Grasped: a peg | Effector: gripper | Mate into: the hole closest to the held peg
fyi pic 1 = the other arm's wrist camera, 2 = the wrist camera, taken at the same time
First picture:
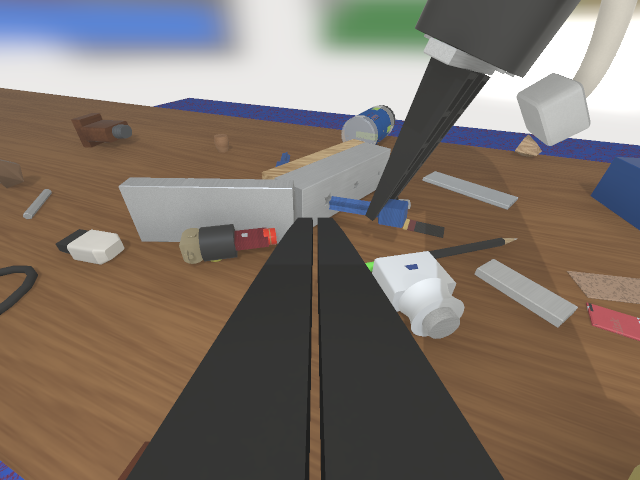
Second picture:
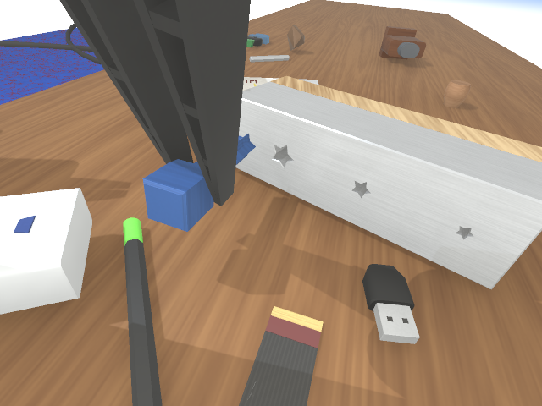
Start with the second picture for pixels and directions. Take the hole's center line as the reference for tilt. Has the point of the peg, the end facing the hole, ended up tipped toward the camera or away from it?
Away from it
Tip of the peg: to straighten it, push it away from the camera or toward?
Toward
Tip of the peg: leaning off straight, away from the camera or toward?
Away
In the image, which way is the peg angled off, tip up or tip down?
Tip up
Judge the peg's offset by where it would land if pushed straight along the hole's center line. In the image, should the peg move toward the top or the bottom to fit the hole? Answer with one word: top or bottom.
bottom
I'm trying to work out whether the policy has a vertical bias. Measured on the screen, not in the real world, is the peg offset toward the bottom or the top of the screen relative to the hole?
Top
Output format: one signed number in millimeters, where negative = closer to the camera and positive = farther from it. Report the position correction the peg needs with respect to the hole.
-4.9
